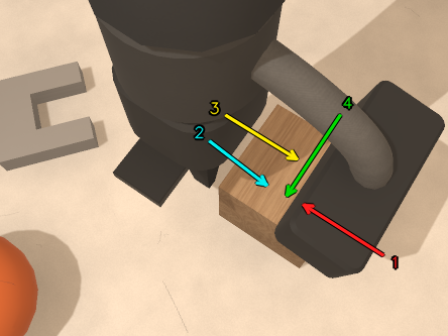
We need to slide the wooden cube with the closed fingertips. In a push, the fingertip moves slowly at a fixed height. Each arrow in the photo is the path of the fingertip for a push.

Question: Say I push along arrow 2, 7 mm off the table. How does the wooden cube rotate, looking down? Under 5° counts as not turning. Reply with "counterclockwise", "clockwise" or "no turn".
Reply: no turn

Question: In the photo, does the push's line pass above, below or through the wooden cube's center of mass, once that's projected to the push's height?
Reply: Through it

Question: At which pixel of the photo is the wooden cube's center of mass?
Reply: (288, 189)

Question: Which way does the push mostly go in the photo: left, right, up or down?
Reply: right
